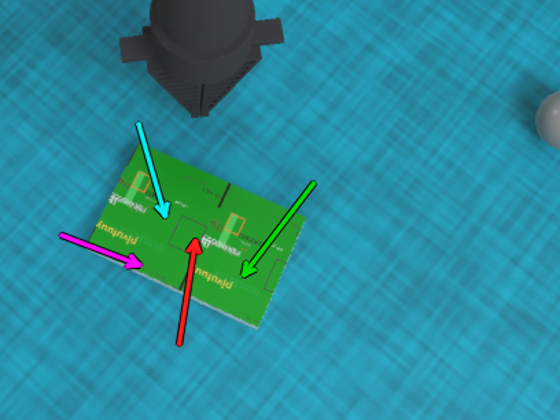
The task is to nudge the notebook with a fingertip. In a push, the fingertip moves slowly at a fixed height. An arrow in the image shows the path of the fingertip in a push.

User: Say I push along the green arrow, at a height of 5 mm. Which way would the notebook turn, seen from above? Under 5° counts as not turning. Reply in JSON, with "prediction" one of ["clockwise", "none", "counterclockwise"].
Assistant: {"prediction": "clockwise"}
